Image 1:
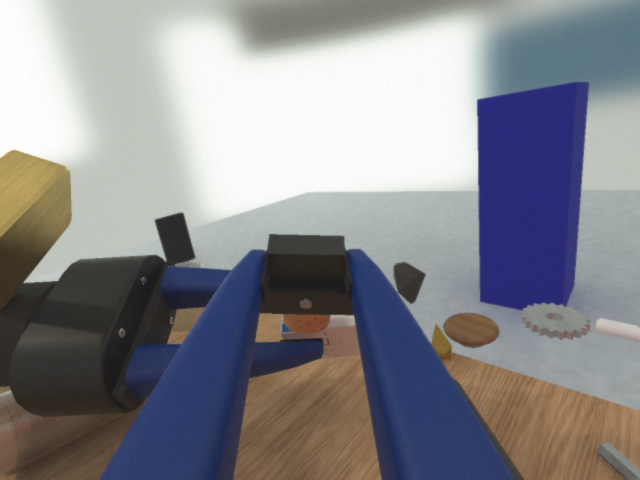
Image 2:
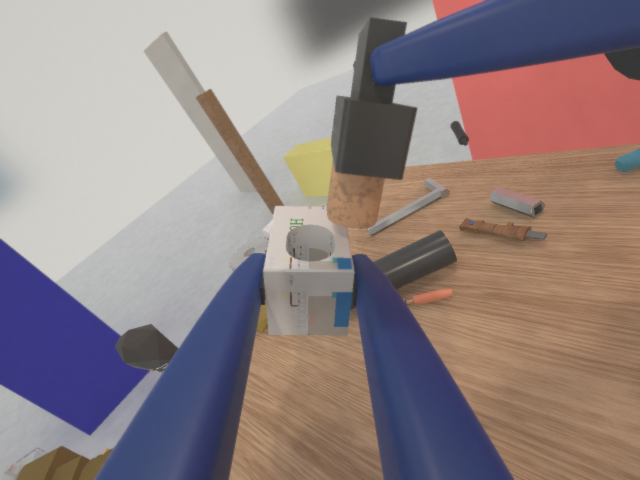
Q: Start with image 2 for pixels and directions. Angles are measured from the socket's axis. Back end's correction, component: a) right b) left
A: b
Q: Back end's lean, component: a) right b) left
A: a
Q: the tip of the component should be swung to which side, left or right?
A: right
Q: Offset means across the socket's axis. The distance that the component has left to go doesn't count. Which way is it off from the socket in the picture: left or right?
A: Right
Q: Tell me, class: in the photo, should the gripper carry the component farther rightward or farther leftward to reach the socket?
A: It should carry it farther leftward.
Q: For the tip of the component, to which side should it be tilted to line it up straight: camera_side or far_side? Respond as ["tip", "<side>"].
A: ["tip", "far_side"]
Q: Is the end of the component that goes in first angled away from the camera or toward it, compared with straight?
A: toward
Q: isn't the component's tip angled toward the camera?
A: yes
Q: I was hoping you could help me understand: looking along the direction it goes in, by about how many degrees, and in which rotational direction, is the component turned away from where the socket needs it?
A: 2° clockwise
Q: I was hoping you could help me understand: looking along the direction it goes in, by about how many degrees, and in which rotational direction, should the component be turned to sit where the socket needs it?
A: 2° counterclockwise
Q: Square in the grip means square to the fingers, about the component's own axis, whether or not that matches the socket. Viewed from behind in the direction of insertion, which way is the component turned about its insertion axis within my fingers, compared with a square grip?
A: Clockwise
